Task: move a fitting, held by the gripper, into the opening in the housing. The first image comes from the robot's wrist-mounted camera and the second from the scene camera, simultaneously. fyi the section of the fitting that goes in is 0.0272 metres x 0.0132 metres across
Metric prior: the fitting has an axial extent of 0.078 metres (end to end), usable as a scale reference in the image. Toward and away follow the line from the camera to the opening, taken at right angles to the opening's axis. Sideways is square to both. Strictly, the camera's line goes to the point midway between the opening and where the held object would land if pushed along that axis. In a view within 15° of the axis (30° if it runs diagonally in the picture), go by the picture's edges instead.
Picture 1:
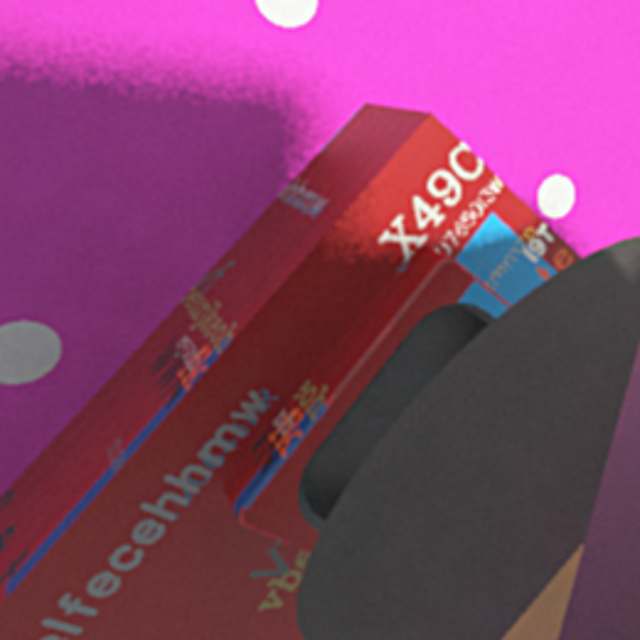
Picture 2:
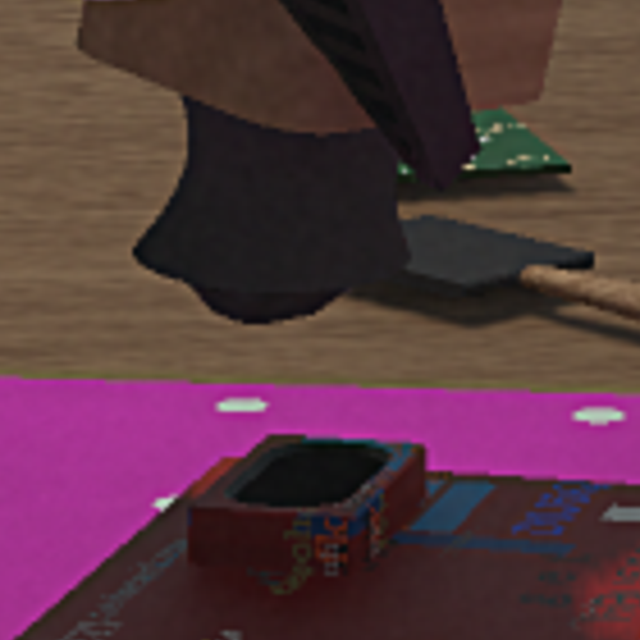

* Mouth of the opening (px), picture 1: (415, 420)
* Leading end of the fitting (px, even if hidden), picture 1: (486, 381)
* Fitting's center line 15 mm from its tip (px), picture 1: (594, 451)
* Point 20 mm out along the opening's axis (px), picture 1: (497, 494)
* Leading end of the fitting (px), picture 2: (262, 309)
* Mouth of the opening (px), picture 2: (308, 473)
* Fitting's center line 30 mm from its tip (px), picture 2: (311, 76)
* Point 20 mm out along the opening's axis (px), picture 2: (306, 314)
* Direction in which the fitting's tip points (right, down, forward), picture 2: [-0.23, 0.92, 0.33]
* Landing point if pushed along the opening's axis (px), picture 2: (265, 452)
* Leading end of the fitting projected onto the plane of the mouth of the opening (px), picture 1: (411, 329)

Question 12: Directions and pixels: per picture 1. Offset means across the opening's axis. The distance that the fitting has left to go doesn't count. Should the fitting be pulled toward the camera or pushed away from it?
pushed

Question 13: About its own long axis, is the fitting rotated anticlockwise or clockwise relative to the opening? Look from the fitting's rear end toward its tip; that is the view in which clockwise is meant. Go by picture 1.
Clockwise

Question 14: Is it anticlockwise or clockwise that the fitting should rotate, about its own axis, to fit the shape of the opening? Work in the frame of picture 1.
Anticlockwise

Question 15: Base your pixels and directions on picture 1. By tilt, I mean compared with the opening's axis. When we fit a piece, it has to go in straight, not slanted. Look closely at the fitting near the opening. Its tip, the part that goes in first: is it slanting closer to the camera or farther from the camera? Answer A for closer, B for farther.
A

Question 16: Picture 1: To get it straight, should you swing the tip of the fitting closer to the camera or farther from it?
farther

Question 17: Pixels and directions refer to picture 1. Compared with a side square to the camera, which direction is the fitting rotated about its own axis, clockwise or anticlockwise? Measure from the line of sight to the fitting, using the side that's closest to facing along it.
Clockwise

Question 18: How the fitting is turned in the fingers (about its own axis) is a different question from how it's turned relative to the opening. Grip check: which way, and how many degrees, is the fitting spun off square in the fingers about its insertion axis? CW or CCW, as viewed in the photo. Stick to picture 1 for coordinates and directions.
CCW 17°

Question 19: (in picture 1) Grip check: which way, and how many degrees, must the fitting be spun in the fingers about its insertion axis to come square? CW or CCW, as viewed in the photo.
CW 17°
